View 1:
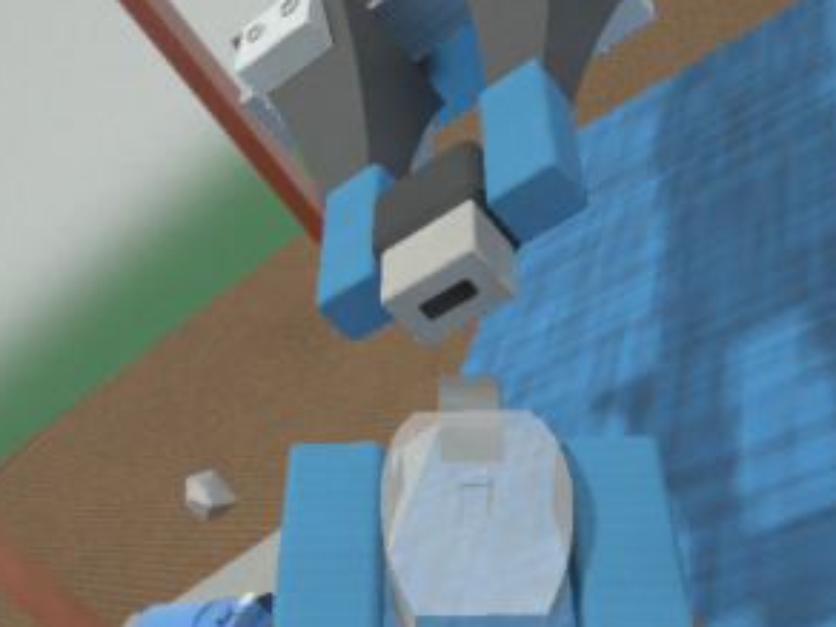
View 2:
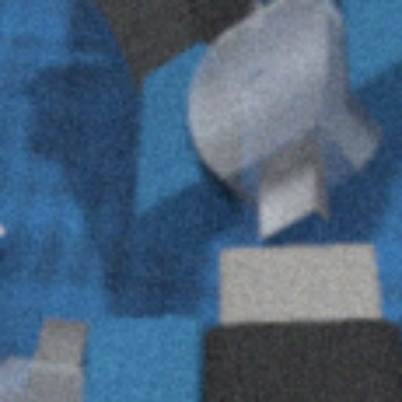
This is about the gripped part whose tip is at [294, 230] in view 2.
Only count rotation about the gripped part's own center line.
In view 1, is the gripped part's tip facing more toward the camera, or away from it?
Away
